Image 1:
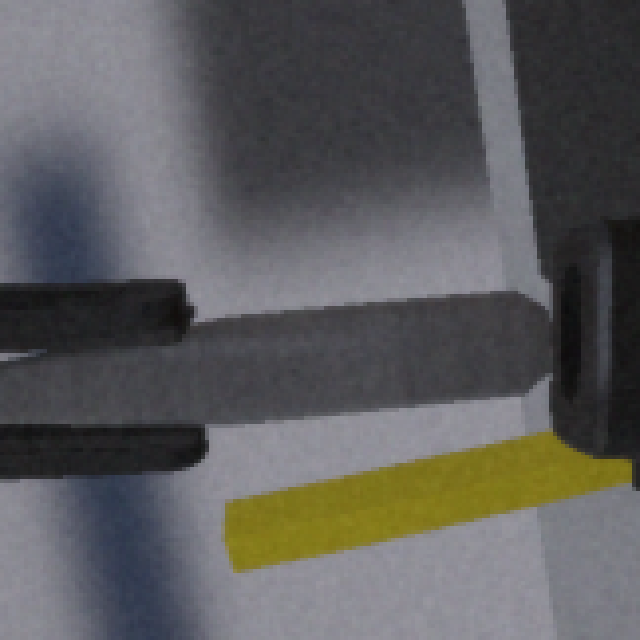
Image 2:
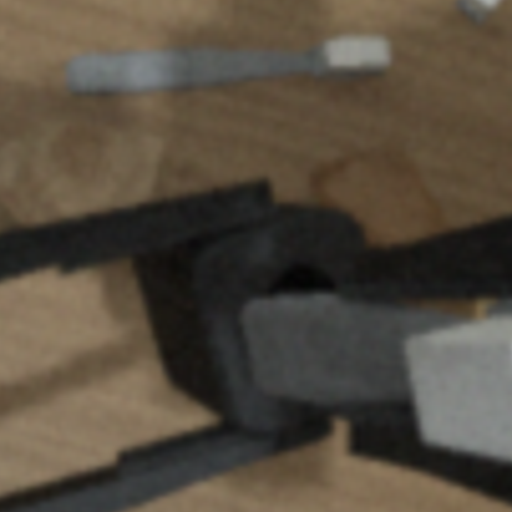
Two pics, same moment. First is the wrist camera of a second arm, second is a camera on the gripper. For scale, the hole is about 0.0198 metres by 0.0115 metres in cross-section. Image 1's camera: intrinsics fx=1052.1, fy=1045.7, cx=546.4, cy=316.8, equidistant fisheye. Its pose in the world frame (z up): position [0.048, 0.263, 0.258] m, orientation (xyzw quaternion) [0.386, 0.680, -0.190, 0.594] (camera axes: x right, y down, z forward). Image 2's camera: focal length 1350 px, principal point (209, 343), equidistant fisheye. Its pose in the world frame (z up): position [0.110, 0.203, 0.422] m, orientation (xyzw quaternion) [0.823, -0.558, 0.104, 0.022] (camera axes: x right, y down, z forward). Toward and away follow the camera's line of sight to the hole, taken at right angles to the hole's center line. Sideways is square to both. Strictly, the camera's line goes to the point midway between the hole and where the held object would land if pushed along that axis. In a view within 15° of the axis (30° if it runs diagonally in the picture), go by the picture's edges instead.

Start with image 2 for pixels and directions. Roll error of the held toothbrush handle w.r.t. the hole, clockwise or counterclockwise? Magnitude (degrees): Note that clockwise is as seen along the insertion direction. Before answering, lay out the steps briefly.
Across its leading end, its midline runs from (252, 318) to (264, 373)
Matched to the hole, that would run from (250, 318) to (267, 372)
So it's rolled about 5° clockwise
So: clockwise, 5°

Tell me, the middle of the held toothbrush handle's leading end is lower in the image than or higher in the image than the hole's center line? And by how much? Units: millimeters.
lower, 5.4 mm

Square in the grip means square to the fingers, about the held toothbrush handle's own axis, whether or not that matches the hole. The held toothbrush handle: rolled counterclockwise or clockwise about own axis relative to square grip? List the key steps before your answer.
Across its leading end, its midline runs from (252, 318) to (264, 373)
Square in the fingers, that would run from (259, 317) to (258, 373)
So it's rolled about 14° counterclockwise
So: counterclockwise

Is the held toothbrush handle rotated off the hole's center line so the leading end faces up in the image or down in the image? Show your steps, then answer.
Leading end at (258, 345)
50 mm back along its center line: (382, 353)
If it were straight, that would be at (388, 404)
The difference has a component of 45.1 px up in the image
At about 8.85 px/mm, that's 45.1 / 8.85 = 5.1 mm
Its back end leans asin(5.1 / 50) = 6° that way, so its leading end points down in the image
So: down

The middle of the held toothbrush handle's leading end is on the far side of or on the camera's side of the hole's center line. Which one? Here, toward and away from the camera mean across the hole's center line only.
camera's side

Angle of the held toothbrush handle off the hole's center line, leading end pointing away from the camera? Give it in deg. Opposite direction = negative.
3

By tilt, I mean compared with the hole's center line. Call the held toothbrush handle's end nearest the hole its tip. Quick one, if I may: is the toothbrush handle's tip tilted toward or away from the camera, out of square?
Away
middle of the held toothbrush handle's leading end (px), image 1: (548, 339)
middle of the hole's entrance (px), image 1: (570, 332)
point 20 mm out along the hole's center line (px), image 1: (429, 330)
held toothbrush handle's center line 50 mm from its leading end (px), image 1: (165, 377)
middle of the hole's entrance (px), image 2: (308, 327)
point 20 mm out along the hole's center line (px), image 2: (355, 344)
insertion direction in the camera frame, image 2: [-0.26, -0.13, 0.96]
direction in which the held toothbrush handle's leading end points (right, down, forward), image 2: [-0.24, -0.02, 0.97]
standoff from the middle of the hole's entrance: 5.4 mm
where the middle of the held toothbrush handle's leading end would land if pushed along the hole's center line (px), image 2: (248, 341)
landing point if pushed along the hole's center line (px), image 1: (588, 340)
